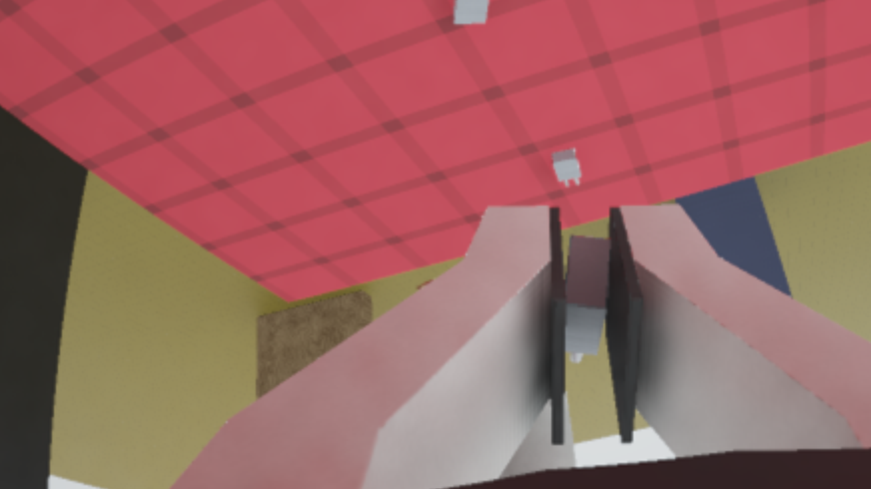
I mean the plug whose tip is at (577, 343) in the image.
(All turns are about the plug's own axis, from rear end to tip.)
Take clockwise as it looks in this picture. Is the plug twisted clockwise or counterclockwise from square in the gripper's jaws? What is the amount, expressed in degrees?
Clockwise, 7 degrees
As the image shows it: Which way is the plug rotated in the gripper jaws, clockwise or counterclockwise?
Clockwise
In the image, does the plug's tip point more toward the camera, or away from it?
Away
